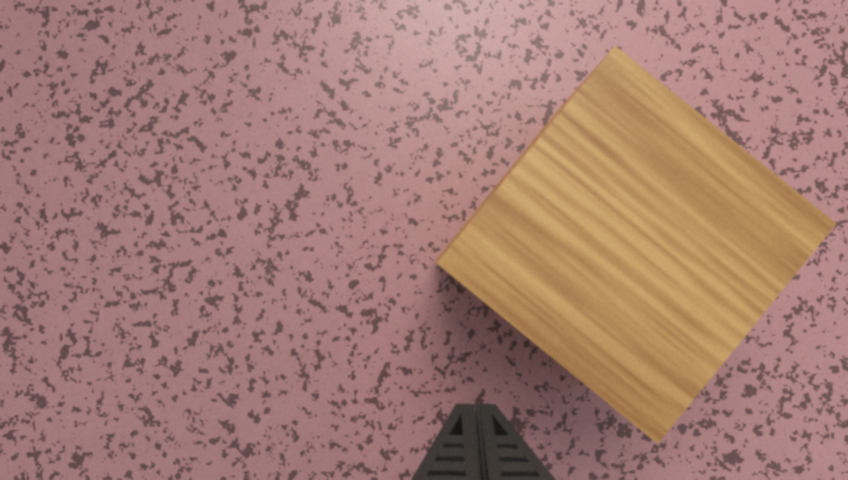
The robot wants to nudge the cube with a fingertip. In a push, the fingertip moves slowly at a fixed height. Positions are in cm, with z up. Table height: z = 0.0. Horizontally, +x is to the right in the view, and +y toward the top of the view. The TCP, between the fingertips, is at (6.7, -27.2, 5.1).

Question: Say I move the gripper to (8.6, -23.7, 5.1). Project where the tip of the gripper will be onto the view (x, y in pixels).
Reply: (560, 263)

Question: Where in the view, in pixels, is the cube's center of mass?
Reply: (598, 245)

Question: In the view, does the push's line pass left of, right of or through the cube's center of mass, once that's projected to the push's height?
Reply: Left of it

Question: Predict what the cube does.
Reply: It slides, and turns clockwise by about 10° (seen from above).

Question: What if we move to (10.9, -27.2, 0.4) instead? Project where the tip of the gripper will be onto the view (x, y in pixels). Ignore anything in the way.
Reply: (606, 380)

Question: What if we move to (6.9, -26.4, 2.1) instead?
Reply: (474, 363)
